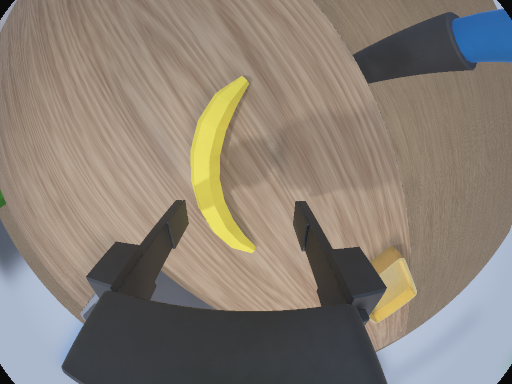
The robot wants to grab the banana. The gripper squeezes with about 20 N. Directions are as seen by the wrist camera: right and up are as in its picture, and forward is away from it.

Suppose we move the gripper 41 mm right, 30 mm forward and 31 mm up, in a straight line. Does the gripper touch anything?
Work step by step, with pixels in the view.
Path of the gripper's tip: (239, 213) to (286, 175)
Height above the table: 40 mm to 1 mm
After 27 mm, a finger hits the banana at (209, 183).
Answer: Yes
